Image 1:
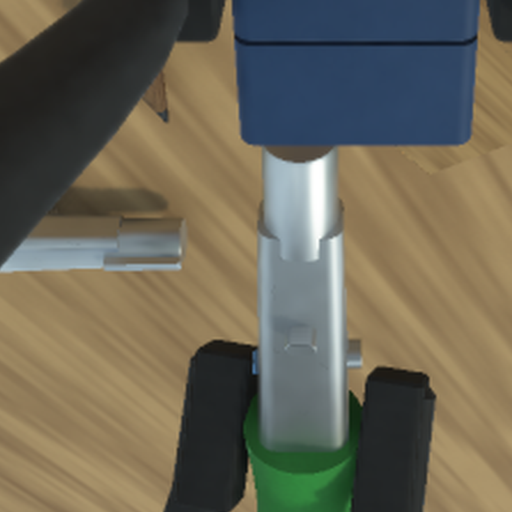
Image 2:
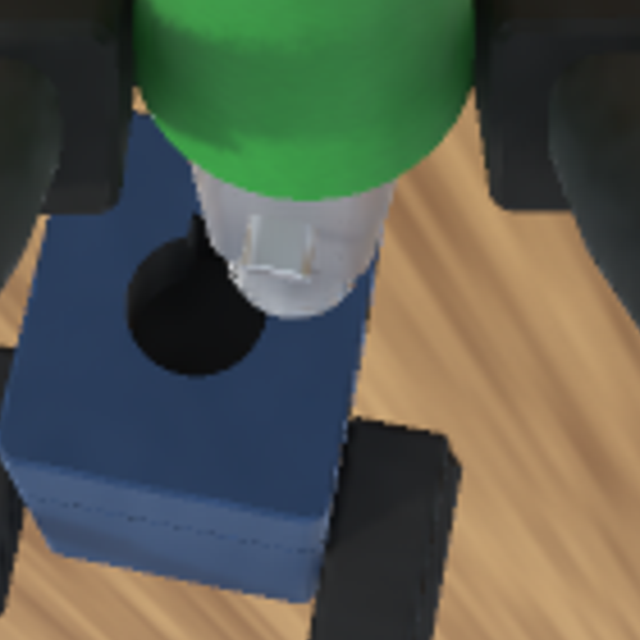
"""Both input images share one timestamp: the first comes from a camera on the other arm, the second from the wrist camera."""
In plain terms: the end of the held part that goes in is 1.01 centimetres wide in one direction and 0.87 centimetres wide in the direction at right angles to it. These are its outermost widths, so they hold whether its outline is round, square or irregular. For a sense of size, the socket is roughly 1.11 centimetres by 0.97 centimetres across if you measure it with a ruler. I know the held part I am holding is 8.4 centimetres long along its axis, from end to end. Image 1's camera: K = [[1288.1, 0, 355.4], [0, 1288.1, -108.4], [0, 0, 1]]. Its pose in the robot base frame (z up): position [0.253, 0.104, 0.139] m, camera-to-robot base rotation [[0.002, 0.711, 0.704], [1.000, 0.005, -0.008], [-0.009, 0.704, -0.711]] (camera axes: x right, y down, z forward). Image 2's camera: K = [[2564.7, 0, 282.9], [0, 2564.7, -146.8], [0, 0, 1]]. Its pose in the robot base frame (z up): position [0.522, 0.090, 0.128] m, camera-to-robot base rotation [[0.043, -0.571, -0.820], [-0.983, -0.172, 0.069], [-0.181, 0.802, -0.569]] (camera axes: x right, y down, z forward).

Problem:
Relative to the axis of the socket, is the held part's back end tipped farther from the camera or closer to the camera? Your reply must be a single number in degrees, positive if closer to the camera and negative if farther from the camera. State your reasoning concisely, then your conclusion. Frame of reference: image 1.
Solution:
Tip at (299, 137)
50 mm back along its center line: (304, 429)
If it were straight, that would be at (308, 413)
The difference has a component of 16.6 px closer to the camera
At about 6.7 px/mm, that's 16.6 / 6.7 = 2.5 mm
Its back end leans asin(2.5 / 50) = 3° that way, so its tip points farther from the camera
Answer: 3

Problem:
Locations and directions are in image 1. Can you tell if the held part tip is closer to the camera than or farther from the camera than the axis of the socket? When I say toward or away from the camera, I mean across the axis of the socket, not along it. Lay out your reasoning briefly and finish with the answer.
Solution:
Image 1: tip at (299, 137), socket at (355, 62)
Image 2: tip at (294, 251), socket at (196, 305)
Let g be the gap along the axis, d the offset away from image 1's camera, and s the offset to the right in image 1
s ≈ -6.3 mm
In image 1 it looks 8.3 mm out along the axis: 0.76 g - 0.65 d - 0.02 s = 8.3
In image 2 it looks 2.6 mm out along the axis: 0.23 g + 0.91 d + 0.33 s = 2.6
Solving: g = 12.5 mm, d = 2.0 mm
Answer: Farther

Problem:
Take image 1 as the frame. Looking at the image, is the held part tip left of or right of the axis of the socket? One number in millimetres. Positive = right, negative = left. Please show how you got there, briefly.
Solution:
Tip at (299, 137), socket at (355, 62)
Gap along the axis ≈ 12.5 mm
Pushed straight in, it lands at (296, 51)
Its miss has a component of 58.8 px left
Scale that way ≈ 9.39 px/mm
Offset = 58.8 / 9.39 = 6.3 mm
Answer: -6.3

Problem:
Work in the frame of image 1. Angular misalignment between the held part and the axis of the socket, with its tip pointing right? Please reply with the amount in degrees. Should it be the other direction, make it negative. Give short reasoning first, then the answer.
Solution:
Tip at (299, 137)
50 mm back along its center line: (304, 429)
If it were straight, that would be at (308, 413)
The difference has a component of 4.0 px left
At about 7.55 px/mm, that's 4.0 / 7.55 = 0.5 mm
Its back end leans asin(0.5 / 50) = 1° that way, so its tip points right
Answer: 1
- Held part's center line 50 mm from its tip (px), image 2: (303, 27)
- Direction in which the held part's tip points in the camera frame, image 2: [0.00, 0.35, 0.94]
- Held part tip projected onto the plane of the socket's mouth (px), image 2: (292, 297)
